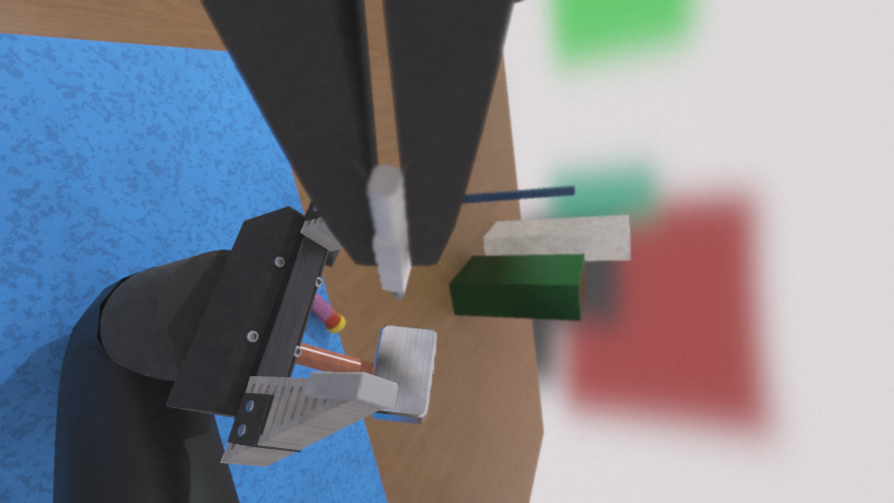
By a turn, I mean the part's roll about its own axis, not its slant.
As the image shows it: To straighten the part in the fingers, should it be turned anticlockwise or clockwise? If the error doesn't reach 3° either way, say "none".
anticlockwise

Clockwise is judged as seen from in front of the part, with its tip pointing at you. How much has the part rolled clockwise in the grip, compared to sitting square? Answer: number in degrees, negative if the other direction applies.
-11
